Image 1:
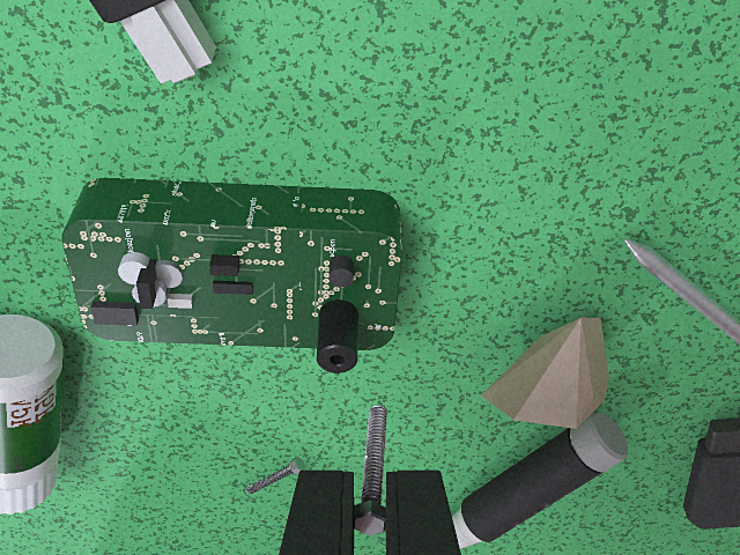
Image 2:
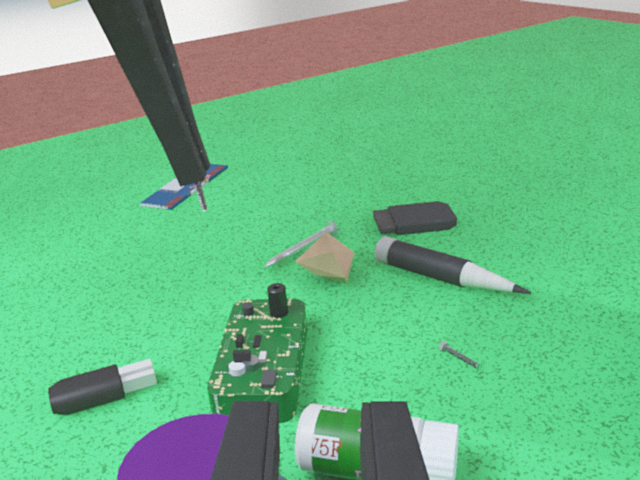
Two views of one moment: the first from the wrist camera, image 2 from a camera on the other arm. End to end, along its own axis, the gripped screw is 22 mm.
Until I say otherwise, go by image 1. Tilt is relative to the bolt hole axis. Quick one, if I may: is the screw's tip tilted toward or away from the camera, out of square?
Away
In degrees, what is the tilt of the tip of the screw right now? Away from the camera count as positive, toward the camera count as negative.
+5°
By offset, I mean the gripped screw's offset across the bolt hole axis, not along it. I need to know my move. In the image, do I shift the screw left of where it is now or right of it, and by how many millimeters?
Left of it, 8.0 mm
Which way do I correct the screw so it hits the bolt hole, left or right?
left
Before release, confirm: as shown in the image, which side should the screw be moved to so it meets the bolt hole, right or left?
Left
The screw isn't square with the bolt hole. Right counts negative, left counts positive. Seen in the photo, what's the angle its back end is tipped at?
4°
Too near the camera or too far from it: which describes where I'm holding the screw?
Too near the camera.
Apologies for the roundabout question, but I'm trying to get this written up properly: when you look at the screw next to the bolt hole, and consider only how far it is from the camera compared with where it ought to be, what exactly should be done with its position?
Move it farther from the camera
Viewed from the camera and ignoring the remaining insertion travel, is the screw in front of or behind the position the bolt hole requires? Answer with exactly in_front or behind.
in_front
